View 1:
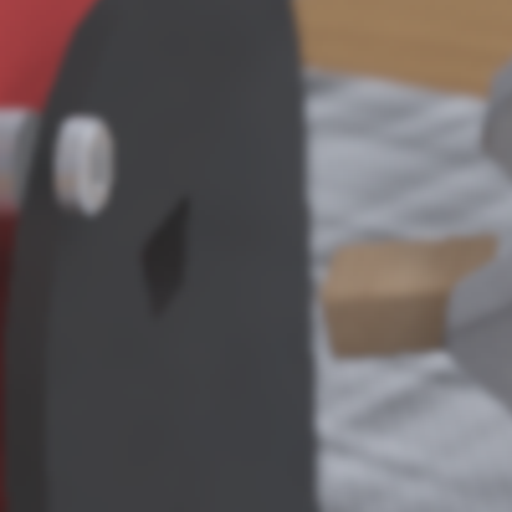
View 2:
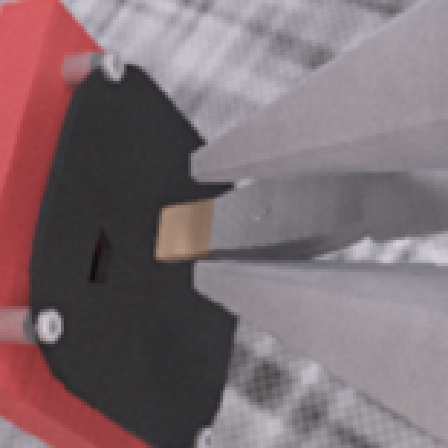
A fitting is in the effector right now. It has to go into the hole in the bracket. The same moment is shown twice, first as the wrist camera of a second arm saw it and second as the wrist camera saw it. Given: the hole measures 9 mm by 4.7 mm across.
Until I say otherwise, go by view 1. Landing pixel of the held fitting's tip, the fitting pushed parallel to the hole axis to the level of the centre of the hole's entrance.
(197, 300)
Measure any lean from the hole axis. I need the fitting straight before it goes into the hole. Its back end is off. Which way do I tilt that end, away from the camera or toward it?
Toward the camera.
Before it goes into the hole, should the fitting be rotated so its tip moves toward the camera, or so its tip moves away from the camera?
It should be rotated so its tip moves away from the camera.
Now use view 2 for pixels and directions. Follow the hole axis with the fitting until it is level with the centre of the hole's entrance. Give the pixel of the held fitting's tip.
(122, 239)
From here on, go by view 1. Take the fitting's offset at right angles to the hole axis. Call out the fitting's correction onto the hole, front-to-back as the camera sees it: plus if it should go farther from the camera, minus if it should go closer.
-6 mm
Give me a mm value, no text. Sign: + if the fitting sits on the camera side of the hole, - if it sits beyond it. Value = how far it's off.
-6
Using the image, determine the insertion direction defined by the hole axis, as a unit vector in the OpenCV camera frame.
[-0.98, -0.01, 0.20]
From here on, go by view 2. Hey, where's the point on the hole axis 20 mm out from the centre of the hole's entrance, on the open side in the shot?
(223, 259)
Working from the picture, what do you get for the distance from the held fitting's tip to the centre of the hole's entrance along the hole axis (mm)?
8 mm
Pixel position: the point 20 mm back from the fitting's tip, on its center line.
(286, 218)
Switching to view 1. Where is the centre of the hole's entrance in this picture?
(167, 261)
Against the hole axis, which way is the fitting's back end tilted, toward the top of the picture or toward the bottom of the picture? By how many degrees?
up, 7°
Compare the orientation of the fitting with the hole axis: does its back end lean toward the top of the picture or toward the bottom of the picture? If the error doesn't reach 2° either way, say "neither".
up
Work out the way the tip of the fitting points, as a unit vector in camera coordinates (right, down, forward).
[-0.99, 0.10, 0.12]
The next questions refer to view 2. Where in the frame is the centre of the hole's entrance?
(101, 259)
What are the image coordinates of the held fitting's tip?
(166, 239)
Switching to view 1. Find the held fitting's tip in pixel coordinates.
(332, 307)
